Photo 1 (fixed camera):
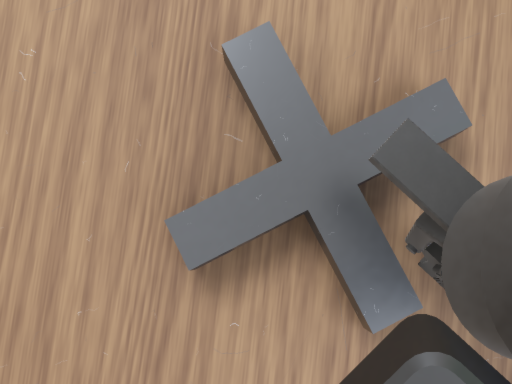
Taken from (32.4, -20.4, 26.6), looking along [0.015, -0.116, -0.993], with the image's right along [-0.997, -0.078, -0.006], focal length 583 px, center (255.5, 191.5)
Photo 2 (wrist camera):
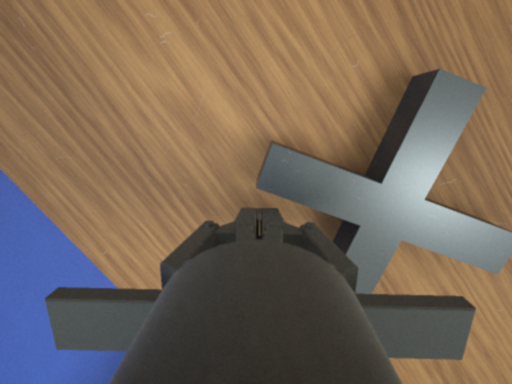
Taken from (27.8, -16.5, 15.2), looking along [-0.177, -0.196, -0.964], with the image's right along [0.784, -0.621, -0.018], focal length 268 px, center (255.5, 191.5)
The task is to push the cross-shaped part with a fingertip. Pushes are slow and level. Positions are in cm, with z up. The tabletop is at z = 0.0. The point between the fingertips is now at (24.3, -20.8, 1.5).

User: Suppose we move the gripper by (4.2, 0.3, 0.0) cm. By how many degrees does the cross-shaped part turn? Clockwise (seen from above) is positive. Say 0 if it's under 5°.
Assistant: 21

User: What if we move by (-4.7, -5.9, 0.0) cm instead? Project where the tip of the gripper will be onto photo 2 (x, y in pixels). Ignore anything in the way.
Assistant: (259, 337)
